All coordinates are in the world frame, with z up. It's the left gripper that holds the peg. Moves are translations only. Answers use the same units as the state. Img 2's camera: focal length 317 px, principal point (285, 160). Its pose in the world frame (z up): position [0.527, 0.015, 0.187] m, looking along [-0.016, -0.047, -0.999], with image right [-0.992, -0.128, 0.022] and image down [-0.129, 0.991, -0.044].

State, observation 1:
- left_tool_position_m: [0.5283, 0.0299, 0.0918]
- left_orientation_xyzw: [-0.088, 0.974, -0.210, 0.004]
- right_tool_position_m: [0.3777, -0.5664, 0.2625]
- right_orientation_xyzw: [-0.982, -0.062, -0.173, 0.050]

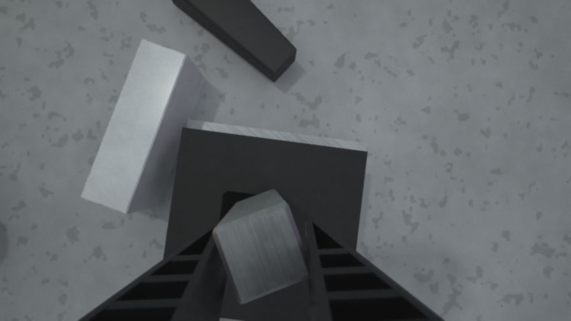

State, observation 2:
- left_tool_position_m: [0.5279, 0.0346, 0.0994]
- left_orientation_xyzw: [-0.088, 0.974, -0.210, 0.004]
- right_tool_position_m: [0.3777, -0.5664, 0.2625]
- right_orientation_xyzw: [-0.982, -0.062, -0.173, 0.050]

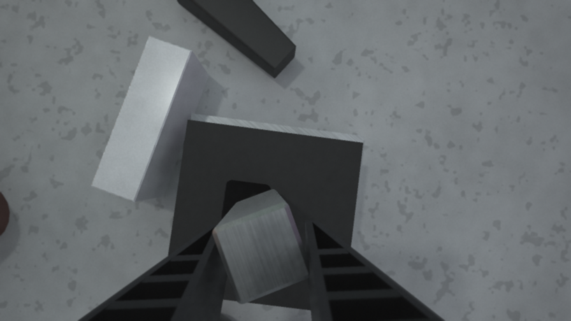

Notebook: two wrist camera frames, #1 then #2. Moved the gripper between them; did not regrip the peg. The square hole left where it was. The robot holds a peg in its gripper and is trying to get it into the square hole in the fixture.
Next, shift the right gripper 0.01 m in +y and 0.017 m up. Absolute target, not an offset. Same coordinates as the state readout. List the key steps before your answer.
Now at [0.3777, -0.5664, 0.2625]
Move by [0.0000, 0.0100, 0.0170]
x: 0.3777 + 0.0000 = 0.3777
y: -0.5664 + 0.0100 = -0.5564
z: 0.2625 + 0.0170 = 0.2795
Final answer: [0.3777, -0.5564, 0.2795]
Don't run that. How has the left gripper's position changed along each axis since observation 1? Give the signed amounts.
[-0.0004, 0.0047, 0.0076]
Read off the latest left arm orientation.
[-0.088, 0.974, -0.210, 0.004]
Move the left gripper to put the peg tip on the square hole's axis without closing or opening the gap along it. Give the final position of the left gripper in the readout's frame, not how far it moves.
[0.5363, 0.0318, 0.0994]
